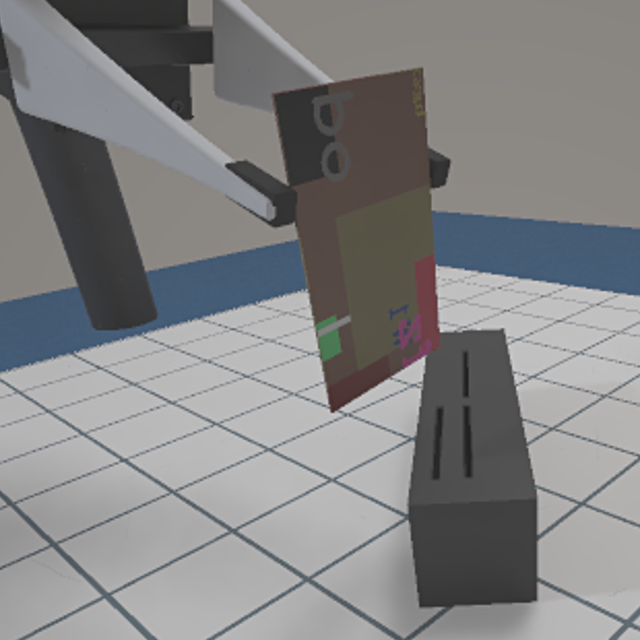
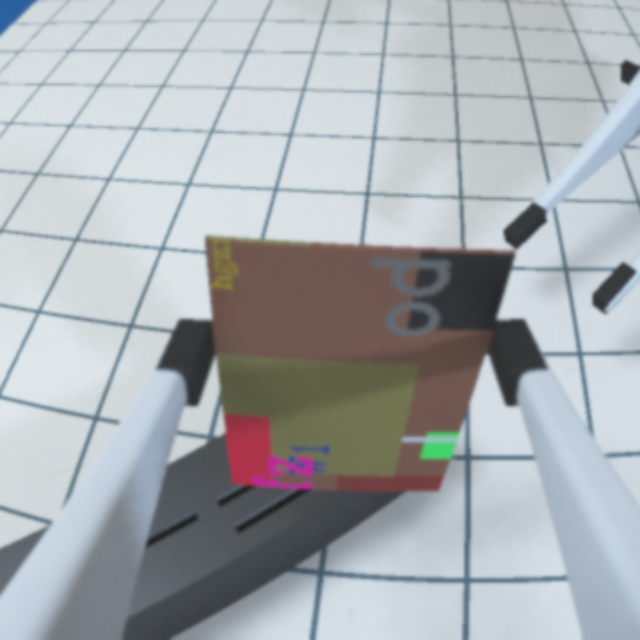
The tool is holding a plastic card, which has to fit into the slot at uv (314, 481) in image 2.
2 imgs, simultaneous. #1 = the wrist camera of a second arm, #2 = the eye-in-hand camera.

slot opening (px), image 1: [437, 438]
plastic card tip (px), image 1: [389, 377]
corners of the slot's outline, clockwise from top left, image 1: [437, 407], [442, 406], [438, 478], [432, 478]
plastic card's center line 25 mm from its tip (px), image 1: [381, 306]
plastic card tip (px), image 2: [336, 489]
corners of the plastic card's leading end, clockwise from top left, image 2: [238, 481], [433, 489], [433, 491], [237, 484]
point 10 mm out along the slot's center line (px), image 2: [312, 467]
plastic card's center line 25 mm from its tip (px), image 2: [341, 440]
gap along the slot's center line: 23.1 mm
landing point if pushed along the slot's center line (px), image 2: [339, 518]
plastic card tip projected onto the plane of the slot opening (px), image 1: [397, 439]
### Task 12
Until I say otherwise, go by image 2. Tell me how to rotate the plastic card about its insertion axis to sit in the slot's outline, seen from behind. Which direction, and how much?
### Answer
Counterclockwise, 37 degrees
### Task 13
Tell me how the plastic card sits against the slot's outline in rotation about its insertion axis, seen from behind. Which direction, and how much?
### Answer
Clockwise, 37 degrees
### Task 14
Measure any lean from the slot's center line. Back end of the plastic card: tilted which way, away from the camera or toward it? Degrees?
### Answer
Away from the camera, 5°
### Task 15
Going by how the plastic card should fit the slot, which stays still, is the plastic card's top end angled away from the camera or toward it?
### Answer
The top end is angled 5 degrees away from the camera.
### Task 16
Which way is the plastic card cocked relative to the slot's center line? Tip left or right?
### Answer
left
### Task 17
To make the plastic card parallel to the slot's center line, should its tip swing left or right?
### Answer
right
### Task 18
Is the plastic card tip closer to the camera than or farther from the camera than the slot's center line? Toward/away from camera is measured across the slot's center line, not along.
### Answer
closer
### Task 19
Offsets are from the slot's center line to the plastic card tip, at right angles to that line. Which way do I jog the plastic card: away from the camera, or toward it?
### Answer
away
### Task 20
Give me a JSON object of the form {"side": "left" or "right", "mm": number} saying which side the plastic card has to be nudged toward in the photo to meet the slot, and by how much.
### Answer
{"side": "left", "mm": 5.5}
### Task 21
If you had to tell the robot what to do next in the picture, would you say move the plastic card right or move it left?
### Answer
I'd say move it left.
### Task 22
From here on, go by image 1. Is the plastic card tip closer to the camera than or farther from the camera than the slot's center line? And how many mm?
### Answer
2.9 mm farther
